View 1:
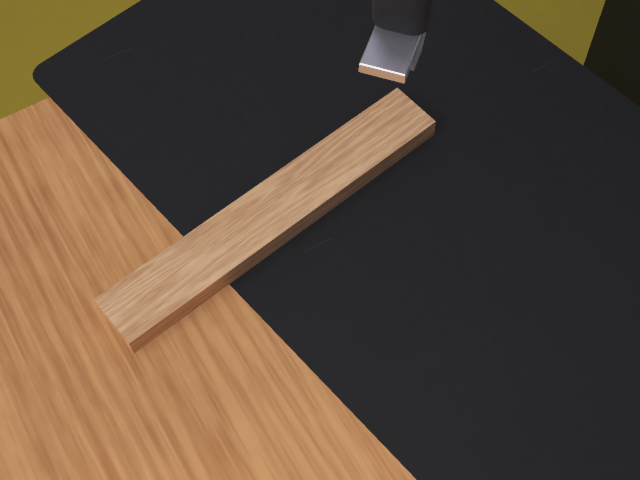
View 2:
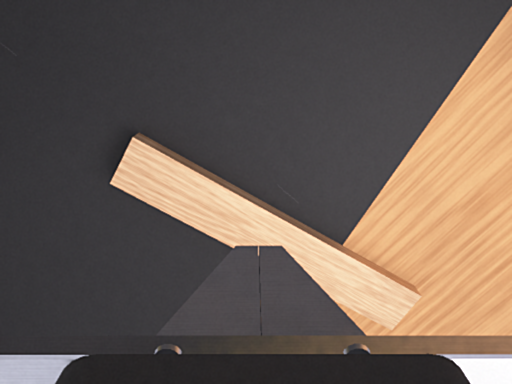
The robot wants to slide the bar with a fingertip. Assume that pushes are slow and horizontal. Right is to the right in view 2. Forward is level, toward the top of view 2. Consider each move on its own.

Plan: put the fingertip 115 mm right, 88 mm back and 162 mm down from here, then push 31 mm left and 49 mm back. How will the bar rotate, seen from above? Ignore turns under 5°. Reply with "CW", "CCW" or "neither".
CW

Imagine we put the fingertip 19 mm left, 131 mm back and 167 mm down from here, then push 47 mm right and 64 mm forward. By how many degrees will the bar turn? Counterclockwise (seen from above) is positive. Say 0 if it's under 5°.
19

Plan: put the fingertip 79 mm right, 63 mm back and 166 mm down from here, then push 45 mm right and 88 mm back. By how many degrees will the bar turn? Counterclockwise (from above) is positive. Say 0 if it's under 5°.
-10

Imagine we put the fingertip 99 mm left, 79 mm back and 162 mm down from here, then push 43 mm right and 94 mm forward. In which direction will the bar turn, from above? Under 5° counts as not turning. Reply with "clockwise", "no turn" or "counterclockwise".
clockwise

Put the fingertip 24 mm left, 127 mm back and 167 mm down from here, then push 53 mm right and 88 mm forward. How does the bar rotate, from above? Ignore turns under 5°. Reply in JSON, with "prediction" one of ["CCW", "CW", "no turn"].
{"prediction": "CW"}

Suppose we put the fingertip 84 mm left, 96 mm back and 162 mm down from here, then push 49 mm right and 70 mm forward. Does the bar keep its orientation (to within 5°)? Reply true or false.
false
